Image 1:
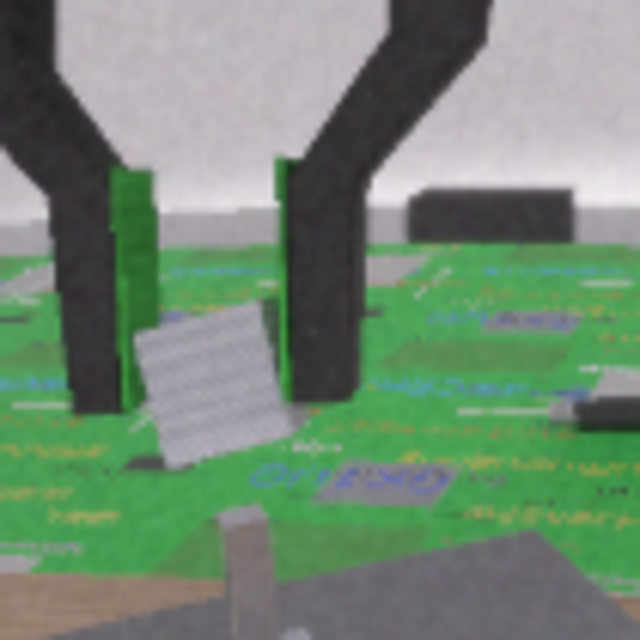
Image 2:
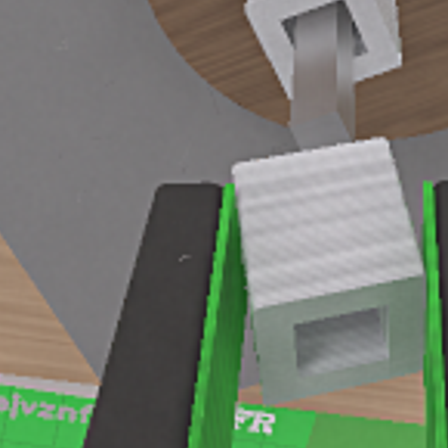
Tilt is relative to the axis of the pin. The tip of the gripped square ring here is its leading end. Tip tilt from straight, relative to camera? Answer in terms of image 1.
14.1° toward the camera.
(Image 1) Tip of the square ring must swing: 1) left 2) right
1
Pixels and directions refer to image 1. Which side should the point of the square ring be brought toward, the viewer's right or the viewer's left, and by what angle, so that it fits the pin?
The viewer's left, 7.7°
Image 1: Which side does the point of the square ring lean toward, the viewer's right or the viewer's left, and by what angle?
The viewer's right, 7.7°
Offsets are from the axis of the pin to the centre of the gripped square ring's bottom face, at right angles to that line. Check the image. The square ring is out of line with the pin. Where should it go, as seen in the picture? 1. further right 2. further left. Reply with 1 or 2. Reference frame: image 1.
2
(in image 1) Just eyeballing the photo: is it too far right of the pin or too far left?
It's too far right.
